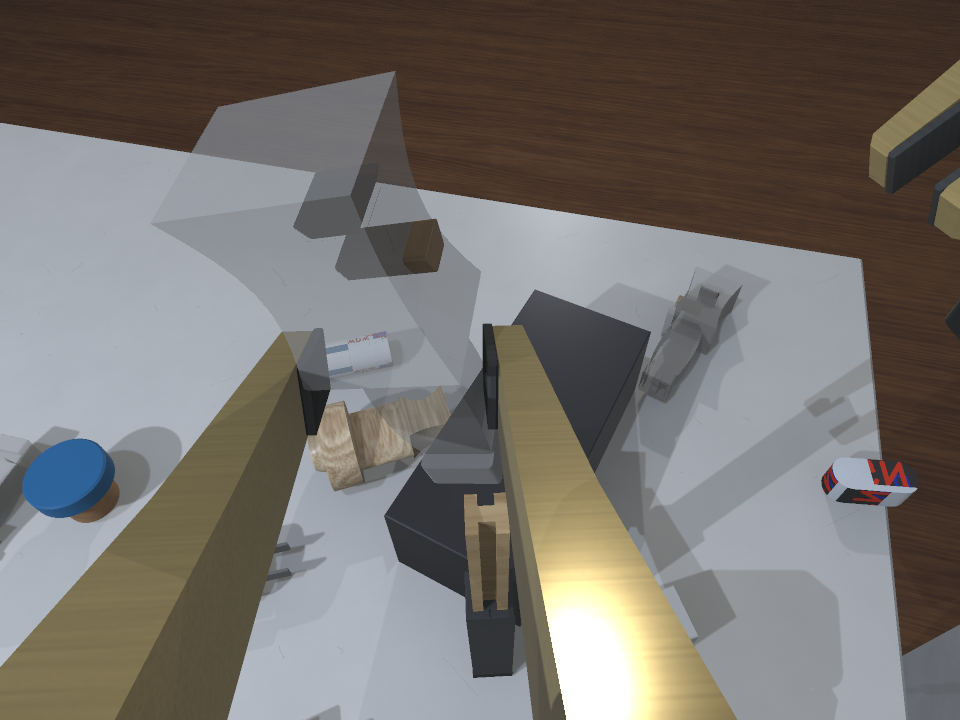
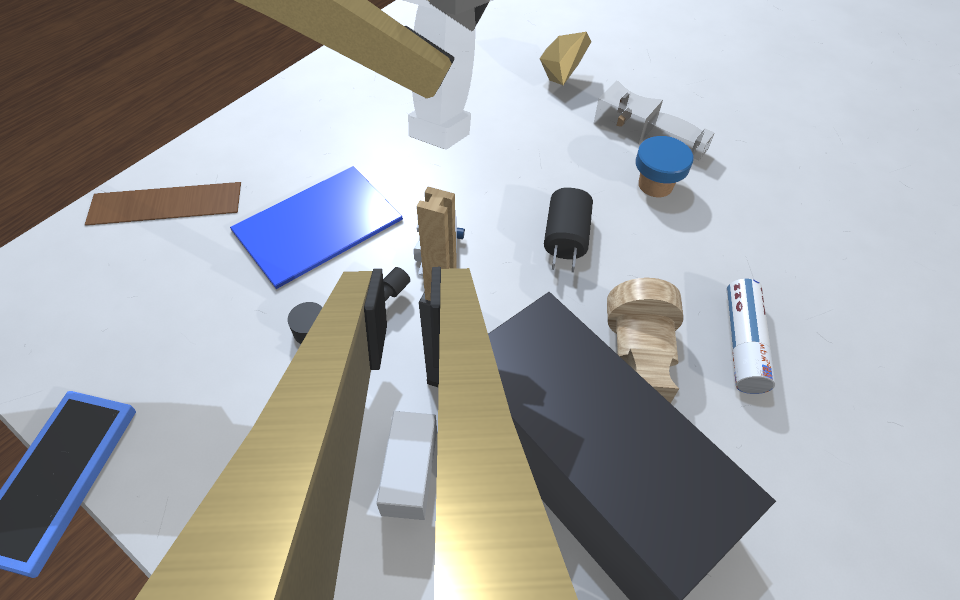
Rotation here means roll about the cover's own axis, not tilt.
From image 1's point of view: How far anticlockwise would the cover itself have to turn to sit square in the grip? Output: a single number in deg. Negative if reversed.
+11
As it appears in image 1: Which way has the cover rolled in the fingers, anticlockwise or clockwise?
Clockwise
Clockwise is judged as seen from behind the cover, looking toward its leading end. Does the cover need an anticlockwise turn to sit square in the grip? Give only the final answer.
Yes
